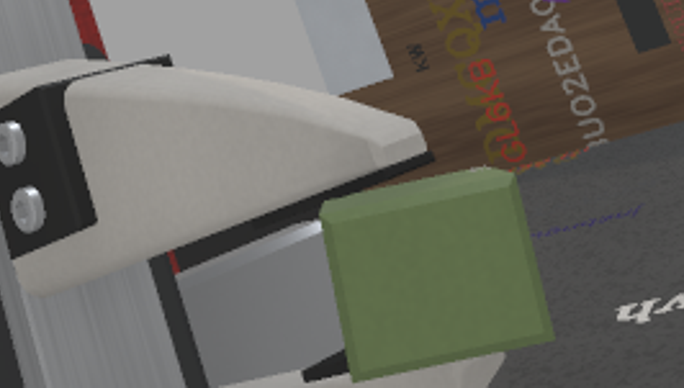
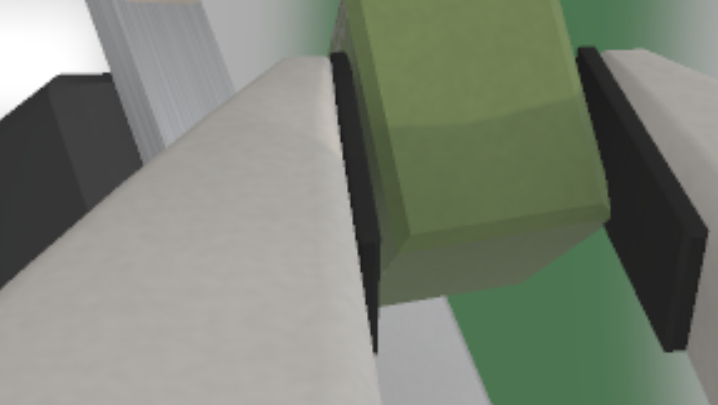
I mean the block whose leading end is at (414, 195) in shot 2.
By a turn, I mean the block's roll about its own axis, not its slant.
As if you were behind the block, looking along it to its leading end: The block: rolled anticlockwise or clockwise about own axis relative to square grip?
Anticlockwise
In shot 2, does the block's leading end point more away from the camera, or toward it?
Away
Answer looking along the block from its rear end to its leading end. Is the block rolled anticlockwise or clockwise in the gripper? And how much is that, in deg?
9 degrees anticlockwise
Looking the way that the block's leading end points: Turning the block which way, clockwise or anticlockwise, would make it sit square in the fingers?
Clockwise
